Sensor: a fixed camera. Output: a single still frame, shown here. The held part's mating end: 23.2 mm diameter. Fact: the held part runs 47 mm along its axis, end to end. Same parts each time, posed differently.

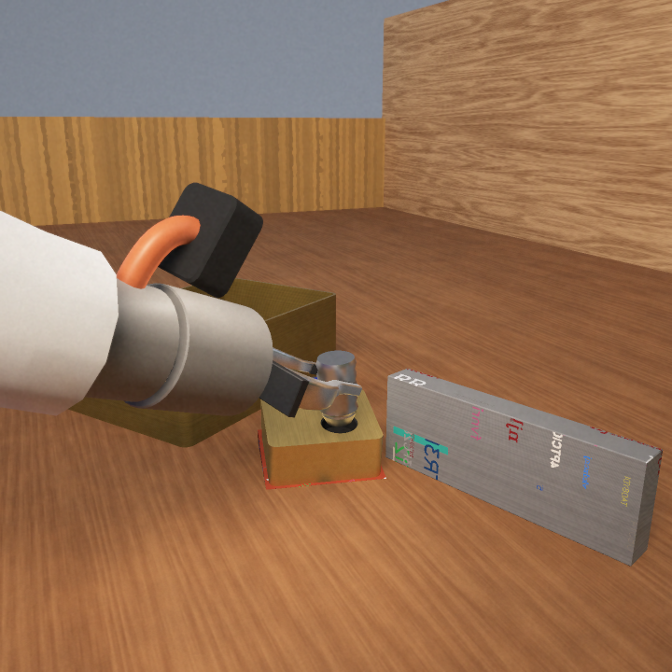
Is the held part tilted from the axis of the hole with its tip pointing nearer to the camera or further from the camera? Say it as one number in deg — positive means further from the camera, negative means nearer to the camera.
-4

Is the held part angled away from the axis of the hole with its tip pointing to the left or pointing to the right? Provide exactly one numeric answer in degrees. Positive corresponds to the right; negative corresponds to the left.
4

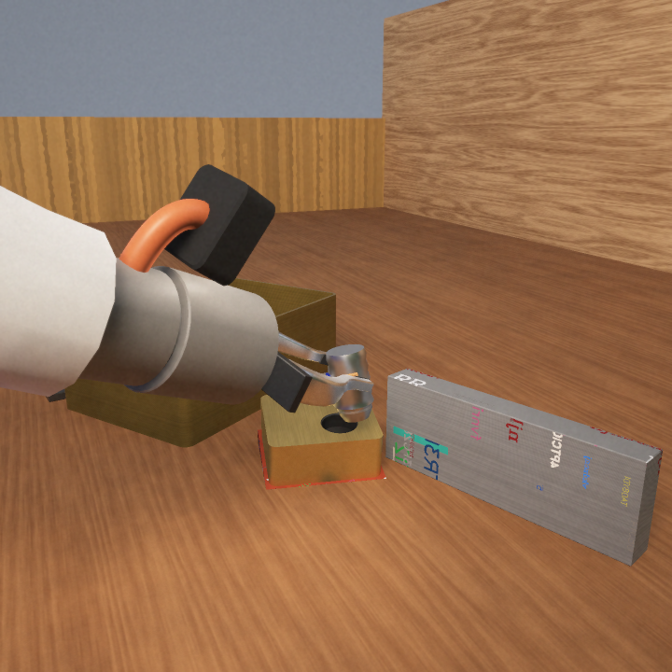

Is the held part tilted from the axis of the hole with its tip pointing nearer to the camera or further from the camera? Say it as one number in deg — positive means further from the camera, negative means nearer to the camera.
-11

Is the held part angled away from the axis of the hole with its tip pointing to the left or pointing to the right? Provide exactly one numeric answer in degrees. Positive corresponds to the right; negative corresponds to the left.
11

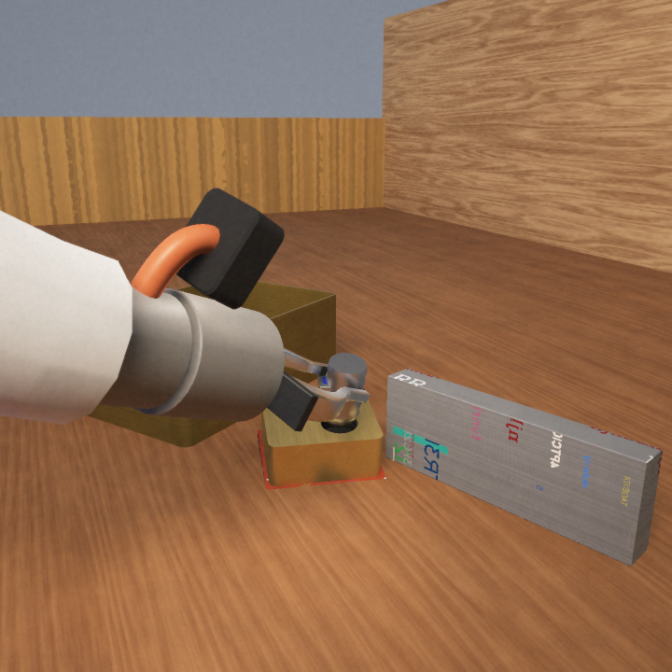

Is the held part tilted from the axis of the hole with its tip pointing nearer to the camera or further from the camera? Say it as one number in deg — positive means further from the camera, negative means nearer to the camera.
5

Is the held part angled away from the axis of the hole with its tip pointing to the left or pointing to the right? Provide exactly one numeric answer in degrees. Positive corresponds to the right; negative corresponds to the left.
-5

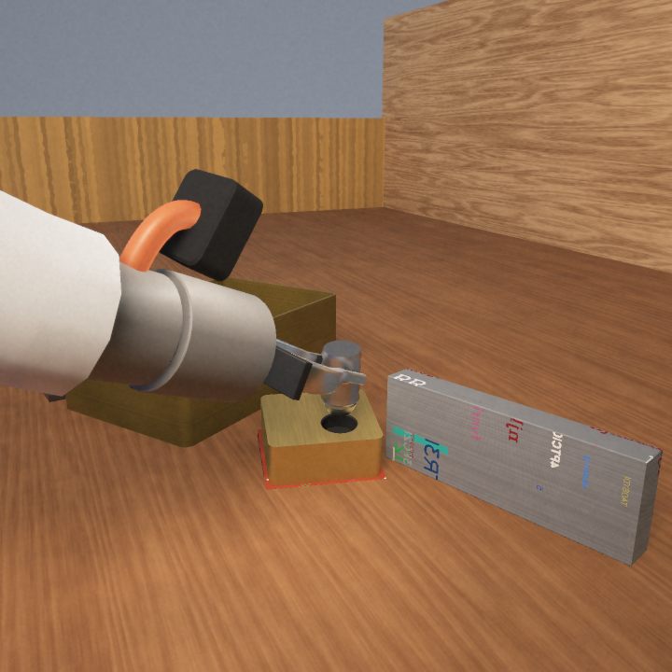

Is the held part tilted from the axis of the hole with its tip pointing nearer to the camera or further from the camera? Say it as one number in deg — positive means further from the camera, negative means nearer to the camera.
0

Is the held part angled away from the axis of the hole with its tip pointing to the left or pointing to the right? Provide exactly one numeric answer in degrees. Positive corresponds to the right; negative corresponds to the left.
0

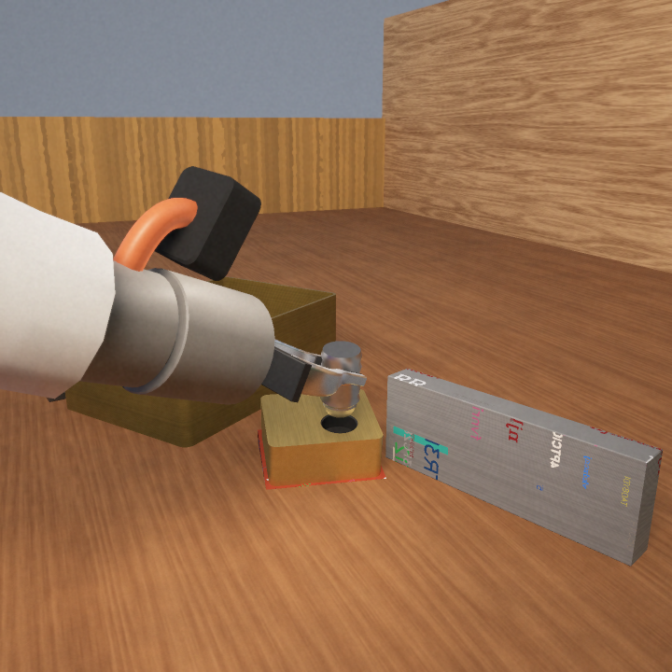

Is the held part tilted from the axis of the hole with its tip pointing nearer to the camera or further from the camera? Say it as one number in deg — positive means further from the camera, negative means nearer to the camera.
0

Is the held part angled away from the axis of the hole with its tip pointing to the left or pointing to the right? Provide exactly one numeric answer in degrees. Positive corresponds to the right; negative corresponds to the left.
0

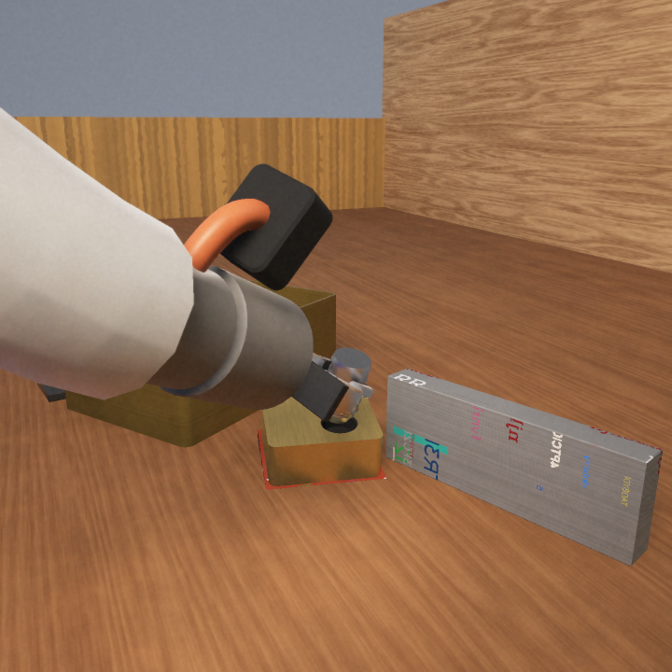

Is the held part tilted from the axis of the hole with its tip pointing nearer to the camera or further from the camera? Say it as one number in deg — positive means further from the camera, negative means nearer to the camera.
3

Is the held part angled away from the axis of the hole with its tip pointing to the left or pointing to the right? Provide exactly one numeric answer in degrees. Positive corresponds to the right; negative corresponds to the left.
-12
